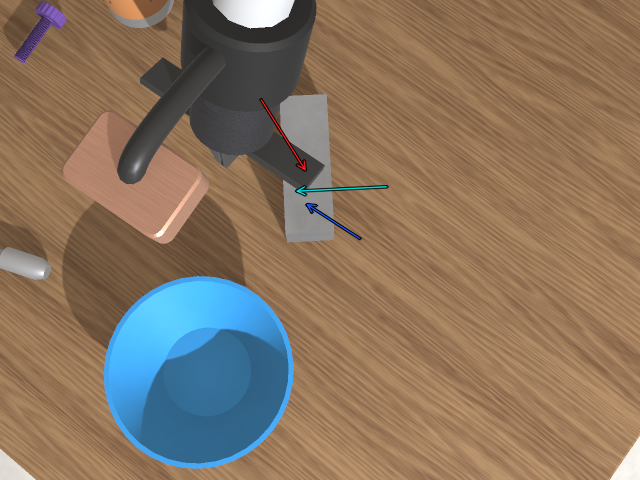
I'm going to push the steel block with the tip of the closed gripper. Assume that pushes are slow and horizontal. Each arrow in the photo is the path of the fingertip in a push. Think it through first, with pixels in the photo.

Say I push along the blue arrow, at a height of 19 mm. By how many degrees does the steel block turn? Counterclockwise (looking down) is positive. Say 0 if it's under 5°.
Center of mass: (306, 169)
Path: (360, 238) to (307, 204)
Looking along the push, its line passes 23 mm left of the center of mass.
Pushing on the left turns it clockwise.
Answer: -23
